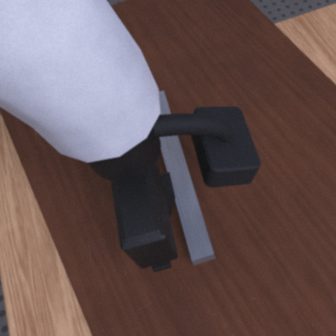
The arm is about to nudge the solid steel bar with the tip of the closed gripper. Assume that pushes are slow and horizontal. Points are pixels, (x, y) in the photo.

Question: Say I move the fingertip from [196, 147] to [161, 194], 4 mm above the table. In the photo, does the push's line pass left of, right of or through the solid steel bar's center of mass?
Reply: Through it

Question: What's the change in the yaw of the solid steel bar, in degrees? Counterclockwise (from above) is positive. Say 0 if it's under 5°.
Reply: 0
